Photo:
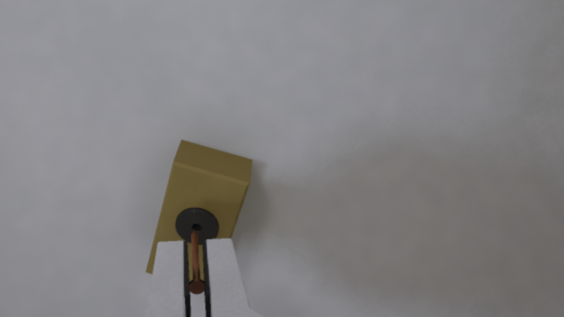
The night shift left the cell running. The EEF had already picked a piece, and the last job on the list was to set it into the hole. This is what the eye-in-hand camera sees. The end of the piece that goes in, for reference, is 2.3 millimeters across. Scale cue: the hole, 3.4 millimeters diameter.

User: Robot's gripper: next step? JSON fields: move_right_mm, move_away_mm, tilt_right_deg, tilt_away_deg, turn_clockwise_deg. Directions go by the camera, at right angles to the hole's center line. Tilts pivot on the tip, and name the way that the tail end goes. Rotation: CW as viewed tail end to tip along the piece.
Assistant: {"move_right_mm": 0.7, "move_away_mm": 3.2, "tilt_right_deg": -10, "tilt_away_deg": 5, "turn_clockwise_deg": 0}
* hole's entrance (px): (196, 228)
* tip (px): (194, 229)
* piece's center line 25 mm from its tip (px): (196, 282)
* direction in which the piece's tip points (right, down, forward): [-0.03, -0.38, 0.92]
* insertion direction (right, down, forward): [0.16, -0.42, 0.90]
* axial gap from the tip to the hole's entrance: 4.9 mm
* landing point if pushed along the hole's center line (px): (196, 220)
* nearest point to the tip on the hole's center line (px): (194, 237)
